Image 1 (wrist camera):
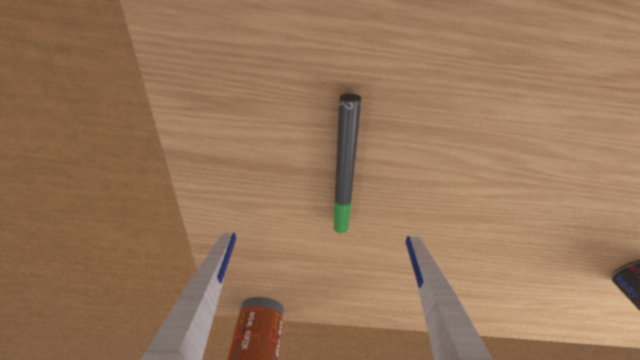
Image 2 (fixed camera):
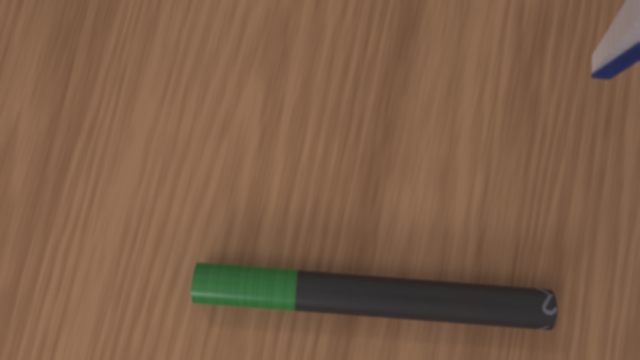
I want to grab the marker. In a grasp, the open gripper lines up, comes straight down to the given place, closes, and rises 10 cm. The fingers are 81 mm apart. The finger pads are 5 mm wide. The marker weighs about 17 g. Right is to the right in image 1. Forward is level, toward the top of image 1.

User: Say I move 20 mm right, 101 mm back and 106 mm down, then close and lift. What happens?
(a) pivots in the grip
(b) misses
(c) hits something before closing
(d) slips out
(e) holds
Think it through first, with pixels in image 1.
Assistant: Open fingertips: (302, 217) and (380, 219)
Their height above the table: 5 mm
Way in: clear.
The fingers overlap it by 11 mm from their tips.
Width at the pads: 15 mm
Once gripped, the pads press on it head-on.
Weight: about 17 g
Center of mass: (344, 175), 59 mm horizontally from the middle of where it's gripped
The pads can hold that.
Answer: e

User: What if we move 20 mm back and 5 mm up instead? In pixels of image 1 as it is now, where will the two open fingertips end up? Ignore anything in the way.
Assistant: (241, 268) and (400, 271)

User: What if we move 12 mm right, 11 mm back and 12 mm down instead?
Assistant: (267, 230) and (418, 233)
